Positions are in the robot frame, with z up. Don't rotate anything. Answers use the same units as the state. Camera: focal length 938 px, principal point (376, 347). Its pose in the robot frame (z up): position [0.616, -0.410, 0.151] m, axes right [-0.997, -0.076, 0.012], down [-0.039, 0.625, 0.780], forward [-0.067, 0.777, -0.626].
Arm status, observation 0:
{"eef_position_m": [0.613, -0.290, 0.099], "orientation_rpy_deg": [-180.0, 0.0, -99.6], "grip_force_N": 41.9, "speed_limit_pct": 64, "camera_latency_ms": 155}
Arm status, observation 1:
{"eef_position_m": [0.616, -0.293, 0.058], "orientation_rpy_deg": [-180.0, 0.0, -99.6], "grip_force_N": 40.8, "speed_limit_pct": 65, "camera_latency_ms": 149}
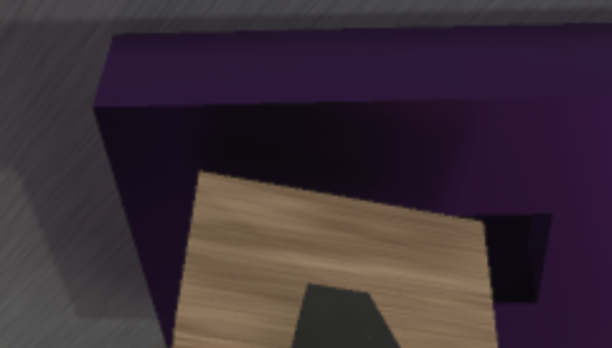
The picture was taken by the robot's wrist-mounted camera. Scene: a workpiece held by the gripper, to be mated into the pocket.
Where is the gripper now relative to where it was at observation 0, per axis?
[0.003, -0.003, -0.041]

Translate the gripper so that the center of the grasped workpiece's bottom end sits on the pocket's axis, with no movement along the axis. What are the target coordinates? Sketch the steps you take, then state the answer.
Now at [0.616, -0.293, 0.058]
Move by [-0.019, 0.016, 0.000]
x: 0.616 - 0.019 = 0.597
y: -0.293 + 0.016 = -0.277
z: 0.058 + 0.000 = 0.058
Answer: [0.597, -0.277, 0.058]
